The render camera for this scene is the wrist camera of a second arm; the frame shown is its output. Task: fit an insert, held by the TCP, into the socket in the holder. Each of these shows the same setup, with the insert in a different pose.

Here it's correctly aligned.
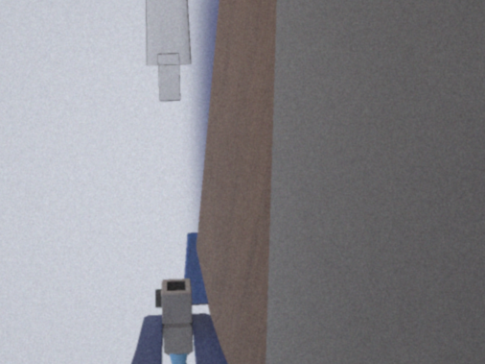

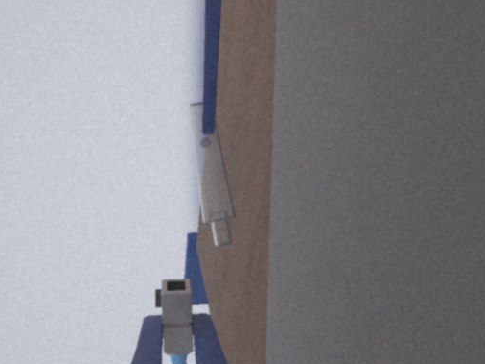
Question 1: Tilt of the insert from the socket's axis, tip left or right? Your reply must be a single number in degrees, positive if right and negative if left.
+8.8
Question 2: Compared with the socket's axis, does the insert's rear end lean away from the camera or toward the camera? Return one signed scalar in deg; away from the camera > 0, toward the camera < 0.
+14.6
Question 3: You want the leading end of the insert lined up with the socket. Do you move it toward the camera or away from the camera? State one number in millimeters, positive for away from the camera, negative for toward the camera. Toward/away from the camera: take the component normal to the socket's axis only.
-29
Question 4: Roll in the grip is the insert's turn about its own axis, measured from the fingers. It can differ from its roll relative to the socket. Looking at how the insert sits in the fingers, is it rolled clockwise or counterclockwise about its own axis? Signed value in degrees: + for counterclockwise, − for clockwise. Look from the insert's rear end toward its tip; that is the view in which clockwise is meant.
+16.7
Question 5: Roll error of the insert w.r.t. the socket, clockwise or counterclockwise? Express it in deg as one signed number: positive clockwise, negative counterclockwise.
-7.2
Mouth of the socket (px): (176, 285)

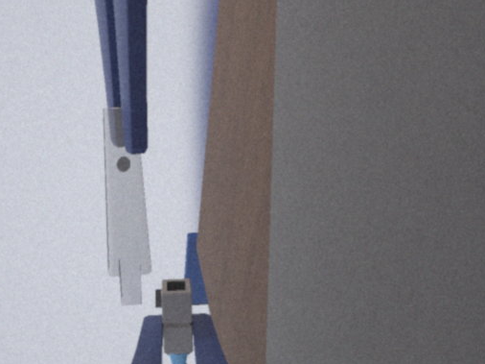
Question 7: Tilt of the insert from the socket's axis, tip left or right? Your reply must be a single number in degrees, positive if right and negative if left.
-0.2
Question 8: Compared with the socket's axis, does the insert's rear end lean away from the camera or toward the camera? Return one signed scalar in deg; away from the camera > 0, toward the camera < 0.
+2.1
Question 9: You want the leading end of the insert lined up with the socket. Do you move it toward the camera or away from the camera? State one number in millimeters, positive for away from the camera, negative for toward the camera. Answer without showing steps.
+11
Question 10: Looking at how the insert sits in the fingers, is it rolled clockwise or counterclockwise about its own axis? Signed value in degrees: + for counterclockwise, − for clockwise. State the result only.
-18.5
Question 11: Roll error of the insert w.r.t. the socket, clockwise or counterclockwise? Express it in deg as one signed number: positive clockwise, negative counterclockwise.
-4.7
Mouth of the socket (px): (176, 285)

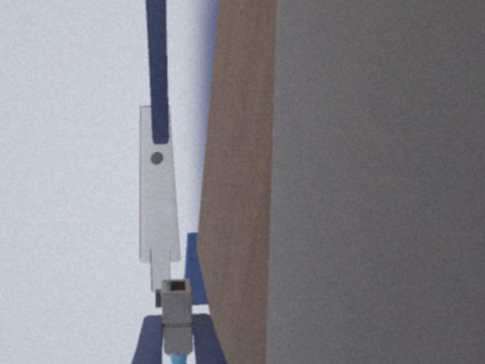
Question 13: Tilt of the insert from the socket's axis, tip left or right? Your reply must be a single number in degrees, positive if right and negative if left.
-0.4
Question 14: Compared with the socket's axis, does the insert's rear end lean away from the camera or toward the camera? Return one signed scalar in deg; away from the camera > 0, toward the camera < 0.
+8.0
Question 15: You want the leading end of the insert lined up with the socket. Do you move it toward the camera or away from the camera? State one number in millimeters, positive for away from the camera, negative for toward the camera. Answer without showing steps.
+6
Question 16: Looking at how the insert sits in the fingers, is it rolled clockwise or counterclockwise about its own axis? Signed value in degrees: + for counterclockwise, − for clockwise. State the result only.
0.0
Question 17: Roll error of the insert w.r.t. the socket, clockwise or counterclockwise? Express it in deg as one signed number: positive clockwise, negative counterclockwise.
+0.6
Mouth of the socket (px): (176, 285)
